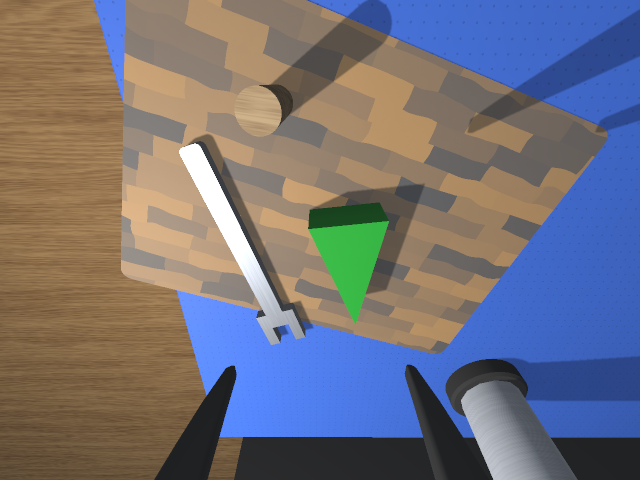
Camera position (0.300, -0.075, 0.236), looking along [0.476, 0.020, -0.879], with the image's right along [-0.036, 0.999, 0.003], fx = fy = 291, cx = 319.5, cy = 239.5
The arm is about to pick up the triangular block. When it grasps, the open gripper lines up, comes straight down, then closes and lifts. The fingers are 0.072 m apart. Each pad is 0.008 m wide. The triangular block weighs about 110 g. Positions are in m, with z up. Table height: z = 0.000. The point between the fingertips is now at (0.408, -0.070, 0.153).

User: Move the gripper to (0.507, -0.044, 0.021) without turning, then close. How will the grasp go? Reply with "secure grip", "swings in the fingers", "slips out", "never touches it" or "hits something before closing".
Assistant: never touches it

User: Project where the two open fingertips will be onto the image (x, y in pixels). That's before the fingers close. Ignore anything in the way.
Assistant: (306, 320) and (379, 320)

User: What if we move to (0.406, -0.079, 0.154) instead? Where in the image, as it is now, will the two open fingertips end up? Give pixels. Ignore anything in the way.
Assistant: (214, 367) and (385, 366)

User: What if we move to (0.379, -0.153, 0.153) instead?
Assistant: (4, 314) and (197, 313)

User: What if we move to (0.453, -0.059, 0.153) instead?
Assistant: (268, 431) and (412, 430)

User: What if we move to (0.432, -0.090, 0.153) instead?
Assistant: (199, 404) and (354, 403)

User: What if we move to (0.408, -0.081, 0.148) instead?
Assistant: (215, 359) and (379, 358)

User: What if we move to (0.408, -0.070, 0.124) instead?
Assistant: (250, 320) and (390, 320)

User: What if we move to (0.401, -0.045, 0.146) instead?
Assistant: (296, 345) and (461, 345)

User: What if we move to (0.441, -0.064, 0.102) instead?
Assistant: (272, 334) and (385, 333)
